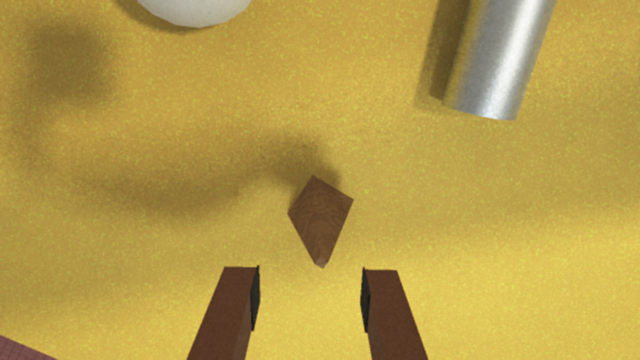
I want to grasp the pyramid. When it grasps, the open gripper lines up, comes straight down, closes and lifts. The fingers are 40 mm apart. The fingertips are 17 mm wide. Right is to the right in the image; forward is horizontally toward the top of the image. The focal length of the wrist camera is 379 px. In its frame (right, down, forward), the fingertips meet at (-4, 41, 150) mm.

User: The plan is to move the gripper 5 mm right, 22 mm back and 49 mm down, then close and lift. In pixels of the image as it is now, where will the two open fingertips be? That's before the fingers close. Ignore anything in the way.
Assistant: (284, 262) and (359, 264)

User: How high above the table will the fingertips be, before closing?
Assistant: 35 mm

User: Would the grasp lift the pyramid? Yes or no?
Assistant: No

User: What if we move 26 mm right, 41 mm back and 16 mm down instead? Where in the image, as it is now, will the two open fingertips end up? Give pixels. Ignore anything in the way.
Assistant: (324, 336) and (408, 337)

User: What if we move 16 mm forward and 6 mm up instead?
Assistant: (255, 256) and (364, 259)
